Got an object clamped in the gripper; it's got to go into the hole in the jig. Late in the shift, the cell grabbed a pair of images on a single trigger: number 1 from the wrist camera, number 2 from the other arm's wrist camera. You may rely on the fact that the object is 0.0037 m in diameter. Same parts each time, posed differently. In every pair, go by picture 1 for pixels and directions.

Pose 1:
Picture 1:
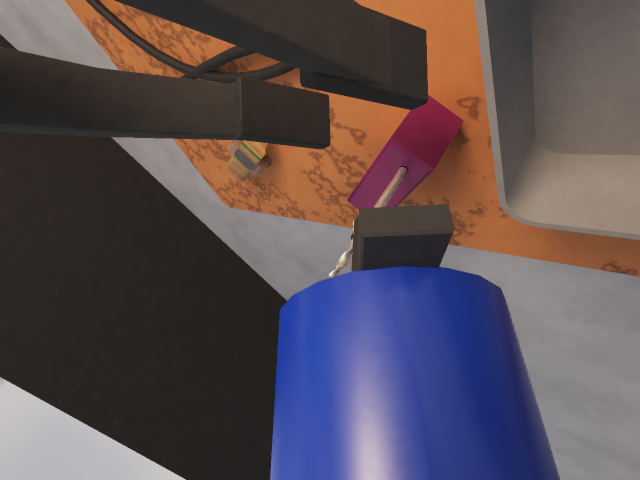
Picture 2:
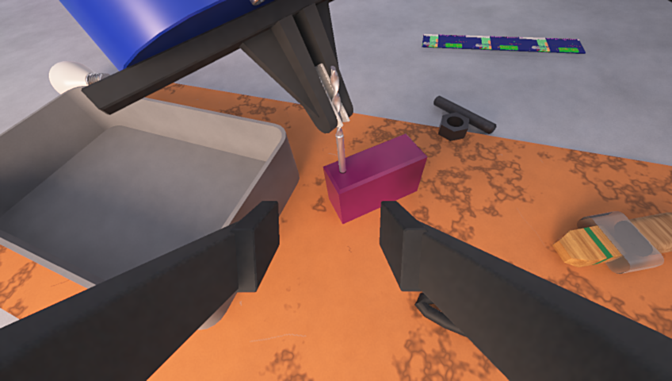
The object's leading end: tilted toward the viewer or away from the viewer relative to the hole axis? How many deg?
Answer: 0 deg
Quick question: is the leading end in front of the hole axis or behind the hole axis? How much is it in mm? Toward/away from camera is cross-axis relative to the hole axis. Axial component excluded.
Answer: 0.0 mm
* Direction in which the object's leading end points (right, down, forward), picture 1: [0.52, -0.73, 0.44]

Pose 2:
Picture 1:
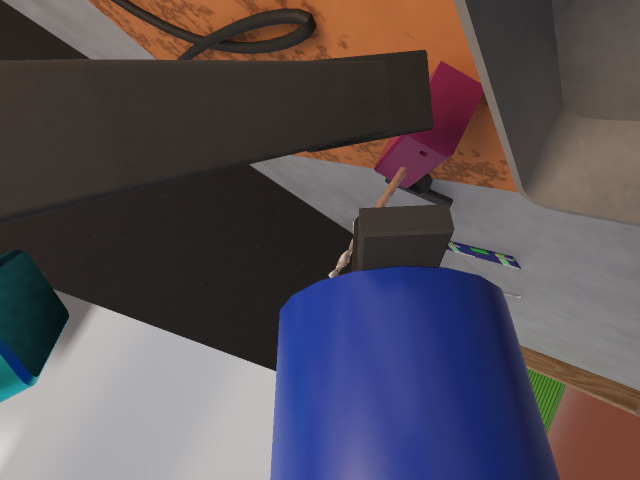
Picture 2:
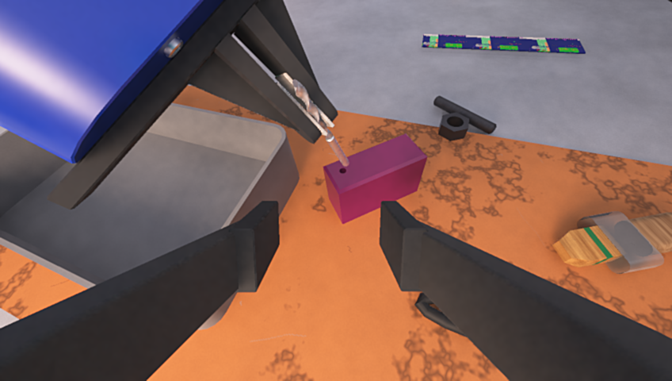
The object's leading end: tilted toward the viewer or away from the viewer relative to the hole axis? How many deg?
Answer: Away, 19 deg
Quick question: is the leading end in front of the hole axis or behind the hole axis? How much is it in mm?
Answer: In front, 0.3 mm
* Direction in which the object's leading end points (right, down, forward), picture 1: [0.52, -0.73, 0.44]
